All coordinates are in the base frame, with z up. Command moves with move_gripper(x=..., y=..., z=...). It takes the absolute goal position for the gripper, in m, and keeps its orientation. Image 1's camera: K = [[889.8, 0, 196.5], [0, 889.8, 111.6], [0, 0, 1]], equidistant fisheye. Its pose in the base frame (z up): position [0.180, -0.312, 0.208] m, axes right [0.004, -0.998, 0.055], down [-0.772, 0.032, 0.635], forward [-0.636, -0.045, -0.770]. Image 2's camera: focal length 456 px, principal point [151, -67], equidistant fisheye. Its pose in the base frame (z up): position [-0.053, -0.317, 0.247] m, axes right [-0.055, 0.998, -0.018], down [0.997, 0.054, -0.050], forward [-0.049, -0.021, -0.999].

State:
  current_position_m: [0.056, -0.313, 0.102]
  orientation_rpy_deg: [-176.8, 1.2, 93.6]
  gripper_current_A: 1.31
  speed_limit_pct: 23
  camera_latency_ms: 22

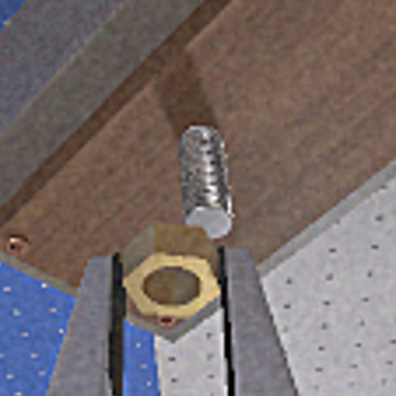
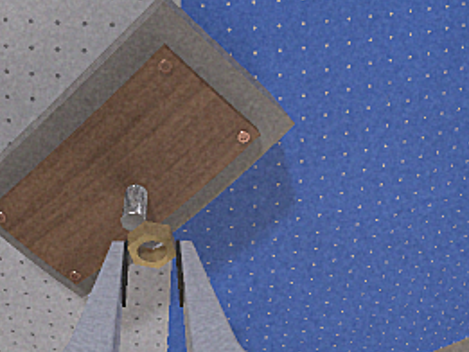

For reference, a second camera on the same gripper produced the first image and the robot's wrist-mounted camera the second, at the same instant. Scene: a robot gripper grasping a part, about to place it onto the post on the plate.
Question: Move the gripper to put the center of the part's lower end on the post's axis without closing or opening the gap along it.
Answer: move_gripper(x=0.055, y=-0.320, z=0.102)
